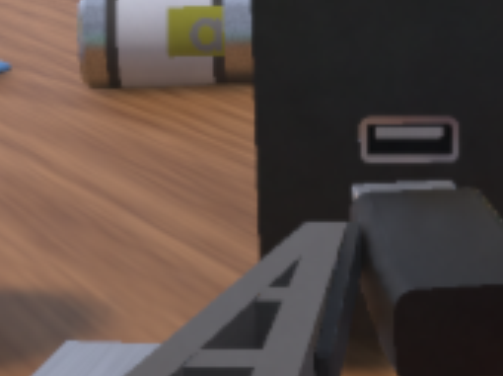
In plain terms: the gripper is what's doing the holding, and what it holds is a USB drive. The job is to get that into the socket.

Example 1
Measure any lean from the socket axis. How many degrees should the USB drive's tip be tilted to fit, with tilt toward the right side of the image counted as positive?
10°

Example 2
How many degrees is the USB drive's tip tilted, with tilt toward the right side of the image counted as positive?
-10°
